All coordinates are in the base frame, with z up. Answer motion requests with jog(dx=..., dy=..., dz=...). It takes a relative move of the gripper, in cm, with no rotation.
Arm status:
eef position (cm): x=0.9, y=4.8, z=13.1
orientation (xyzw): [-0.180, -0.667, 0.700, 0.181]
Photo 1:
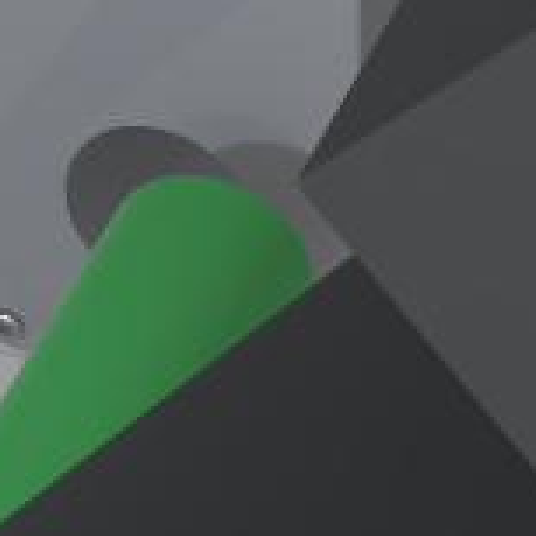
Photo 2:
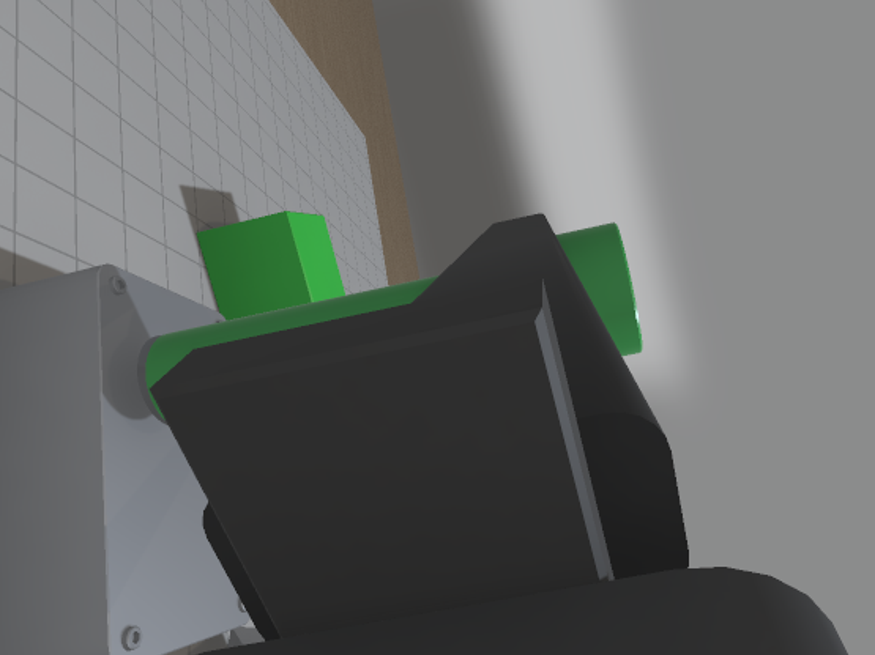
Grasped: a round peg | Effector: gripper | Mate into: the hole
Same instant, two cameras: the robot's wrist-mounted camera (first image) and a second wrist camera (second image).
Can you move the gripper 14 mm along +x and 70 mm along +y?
jog(dx=1.4, dy=7.0, dz=0.0)

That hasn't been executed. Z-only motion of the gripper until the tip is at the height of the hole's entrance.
jog(dx=0.0, dy=0.0, dz=-1.0)
